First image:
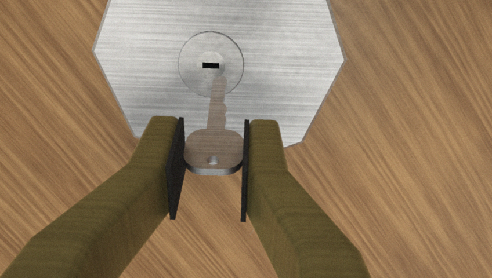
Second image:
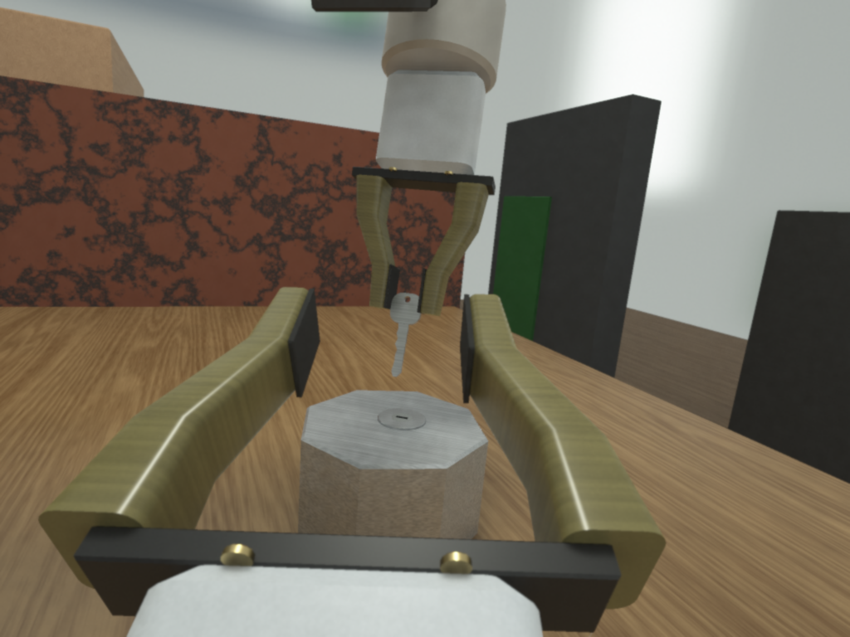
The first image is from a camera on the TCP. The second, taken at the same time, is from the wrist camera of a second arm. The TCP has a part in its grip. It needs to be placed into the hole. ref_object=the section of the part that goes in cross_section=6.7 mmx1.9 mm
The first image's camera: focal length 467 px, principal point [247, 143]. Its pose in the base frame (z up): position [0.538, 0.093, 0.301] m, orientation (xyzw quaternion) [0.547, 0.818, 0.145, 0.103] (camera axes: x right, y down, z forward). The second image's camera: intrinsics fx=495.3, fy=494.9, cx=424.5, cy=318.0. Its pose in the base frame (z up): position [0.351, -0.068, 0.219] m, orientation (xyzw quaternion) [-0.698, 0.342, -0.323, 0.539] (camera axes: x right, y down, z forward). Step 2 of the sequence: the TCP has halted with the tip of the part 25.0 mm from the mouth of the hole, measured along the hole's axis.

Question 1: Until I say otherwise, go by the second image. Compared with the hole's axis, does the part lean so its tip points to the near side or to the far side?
near side

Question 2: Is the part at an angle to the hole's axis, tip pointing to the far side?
no

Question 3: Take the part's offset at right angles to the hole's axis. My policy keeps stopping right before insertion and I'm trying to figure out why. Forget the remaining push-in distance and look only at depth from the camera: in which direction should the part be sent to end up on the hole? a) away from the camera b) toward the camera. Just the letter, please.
b

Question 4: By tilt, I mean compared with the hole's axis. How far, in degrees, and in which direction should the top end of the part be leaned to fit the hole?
5° to the left

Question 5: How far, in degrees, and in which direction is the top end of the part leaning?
5° to the right

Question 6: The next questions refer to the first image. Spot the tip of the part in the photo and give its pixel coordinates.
[221, 78]

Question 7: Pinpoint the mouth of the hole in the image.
[210, 65]

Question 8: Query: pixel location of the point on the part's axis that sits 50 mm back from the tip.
[212, 169]

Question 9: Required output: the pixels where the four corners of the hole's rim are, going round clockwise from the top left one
[202, 62], [219, 62], [219, 68], [202, 68]

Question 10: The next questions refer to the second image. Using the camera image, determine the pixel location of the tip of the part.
[394, 376]

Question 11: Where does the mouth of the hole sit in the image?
[401, 417]

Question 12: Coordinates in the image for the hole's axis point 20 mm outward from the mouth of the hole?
[404, 386]

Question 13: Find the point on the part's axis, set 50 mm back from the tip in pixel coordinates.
[408, 295]

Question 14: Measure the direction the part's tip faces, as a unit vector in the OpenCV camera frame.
[-0.16, 0.97, -0.16]

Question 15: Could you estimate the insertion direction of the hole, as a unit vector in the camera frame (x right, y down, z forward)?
[-0.08, 0.97, 0.21]

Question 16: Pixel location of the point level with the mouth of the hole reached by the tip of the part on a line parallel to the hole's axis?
[391, 415]

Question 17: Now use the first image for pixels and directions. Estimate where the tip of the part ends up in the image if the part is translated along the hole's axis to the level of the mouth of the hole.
[225, 65]
